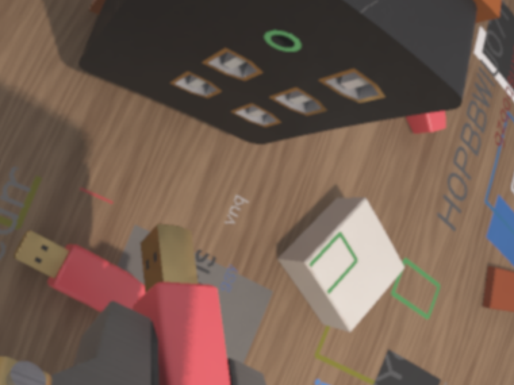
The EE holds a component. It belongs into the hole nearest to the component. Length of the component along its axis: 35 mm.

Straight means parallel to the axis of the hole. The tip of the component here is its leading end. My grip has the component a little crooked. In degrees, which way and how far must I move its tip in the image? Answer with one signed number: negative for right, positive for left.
-22.1°

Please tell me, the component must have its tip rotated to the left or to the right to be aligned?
To the right.

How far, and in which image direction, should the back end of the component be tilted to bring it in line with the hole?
22.1° to the left

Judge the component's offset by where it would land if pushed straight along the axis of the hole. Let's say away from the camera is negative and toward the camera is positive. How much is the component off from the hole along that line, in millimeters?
+5 mm

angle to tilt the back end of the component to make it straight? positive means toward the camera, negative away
-20.9°

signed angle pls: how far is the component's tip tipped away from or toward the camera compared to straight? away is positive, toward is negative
+20.9°

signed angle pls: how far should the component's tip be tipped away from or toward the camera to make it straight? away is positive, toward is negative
-20.9°

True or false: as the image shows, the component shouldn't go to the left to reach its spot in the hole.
True

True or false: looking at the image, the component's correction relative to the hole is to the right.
True

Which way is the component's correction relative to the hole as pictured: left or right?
Right
